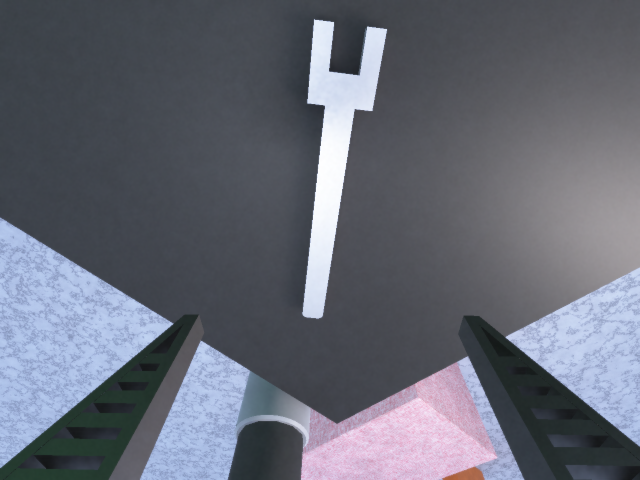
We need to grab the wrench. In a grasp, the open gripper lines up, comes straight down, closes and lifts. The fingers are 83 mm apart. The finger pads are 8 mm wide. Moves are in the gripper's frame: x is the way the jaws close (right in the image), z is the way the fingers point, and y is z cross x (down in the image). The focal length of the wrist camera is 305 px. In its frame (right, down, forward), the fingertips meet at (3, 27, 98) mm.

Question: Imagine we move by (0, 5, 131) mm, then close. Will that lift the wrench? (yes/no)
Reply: no

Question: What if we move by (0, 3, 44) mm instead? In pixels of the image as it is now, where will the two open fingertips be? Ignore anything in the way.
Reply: (237, 257) and (422, 256)

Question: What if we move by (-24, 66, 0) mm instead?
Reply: (179, 434) and (371, 437)
